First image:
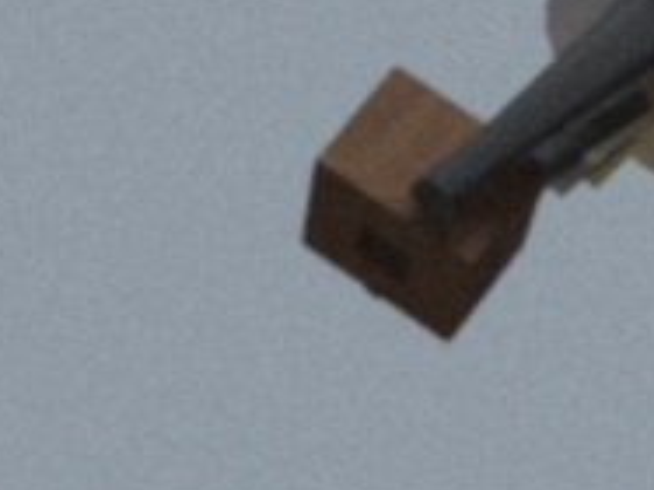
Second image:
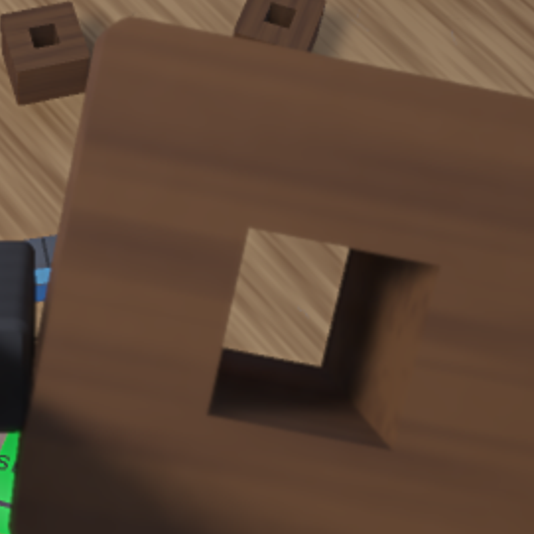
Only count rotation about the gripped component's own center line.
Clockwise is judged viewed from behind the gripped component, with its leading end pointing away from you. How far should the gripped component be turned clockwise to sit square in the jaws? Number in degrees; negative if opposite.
-11
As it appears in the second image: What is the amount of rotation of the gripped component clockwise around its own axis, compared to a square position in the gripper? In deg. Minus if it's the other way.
+11
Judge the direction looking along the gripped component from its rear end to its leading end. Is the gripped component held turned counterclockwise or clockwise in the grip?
Clockwise
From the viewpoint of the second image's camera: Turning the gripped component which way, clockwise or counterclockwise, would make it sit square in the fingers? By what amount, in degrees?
11 deg counterclockwise
